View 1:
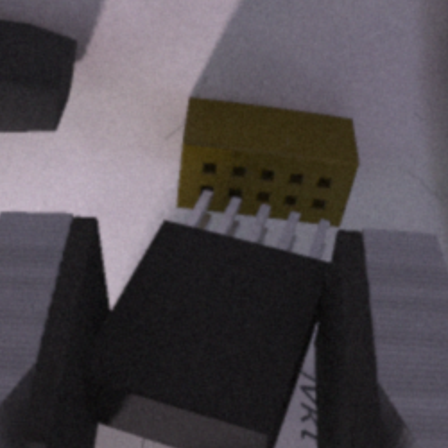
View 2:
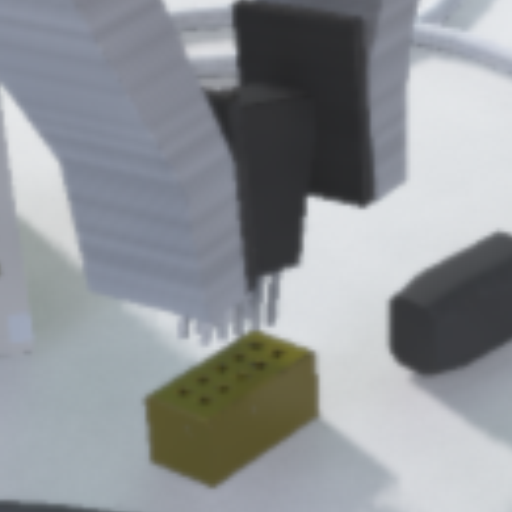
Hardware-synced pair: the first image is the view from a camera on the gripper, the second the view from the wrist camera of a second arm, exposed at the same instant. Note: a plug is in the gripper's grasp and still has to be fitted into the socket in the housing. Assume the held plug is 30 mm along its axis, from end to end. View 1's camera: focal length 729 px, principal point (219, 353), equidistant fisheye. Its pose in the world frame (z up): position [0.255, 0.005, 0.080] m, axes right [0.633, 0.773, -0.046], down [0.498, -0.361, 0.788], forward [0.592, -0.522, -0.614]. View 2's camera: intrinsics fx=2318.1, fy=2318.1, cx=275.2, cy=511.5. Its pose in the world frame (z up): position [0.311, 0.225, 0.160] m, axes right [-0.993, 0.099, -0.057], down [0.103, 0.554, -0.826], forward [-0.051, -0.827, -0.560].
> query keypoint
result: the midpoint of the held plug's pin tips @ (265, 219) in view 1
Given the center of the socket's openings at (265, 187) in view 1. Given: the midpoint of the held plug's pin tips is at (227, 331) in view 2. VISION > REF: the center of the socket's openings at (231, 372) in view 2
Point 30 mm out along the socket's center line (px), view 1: (263, 388)
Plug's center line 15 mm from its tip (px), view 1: (223, 311)
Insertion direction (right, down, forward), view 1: [0.05, -0.79, 0.61]
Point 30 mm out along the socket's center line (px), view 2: (214, 156)
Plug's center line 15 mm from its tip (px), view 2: (238, 214)
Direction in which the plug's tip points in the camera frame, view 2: [-0.10, 0.93, 0.35]
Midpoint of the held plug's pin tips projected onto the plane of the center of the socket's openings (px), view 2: (230, 371)
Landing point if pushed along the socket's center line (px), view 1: (265, 188)
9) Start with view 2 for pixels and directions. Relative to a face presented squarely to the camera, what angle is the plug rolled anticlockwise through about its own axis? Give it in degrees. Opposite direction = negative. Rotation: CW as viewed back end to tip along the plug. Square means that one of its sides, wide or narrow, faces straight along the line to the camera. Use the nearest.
-34
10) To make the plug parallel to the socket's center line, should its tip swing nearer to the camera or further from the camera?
Further
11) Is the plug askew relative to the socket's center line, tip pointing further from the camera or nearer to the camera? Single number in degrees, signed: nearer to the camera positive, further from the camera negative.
13
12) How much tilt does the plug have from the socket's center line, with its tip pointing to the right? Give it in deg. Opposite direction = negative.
-10
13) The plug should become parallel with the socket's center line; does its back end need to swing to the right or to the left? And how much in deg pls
10 degrees left
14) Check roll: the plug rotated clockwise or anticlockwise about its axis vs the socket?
Anticlockwise
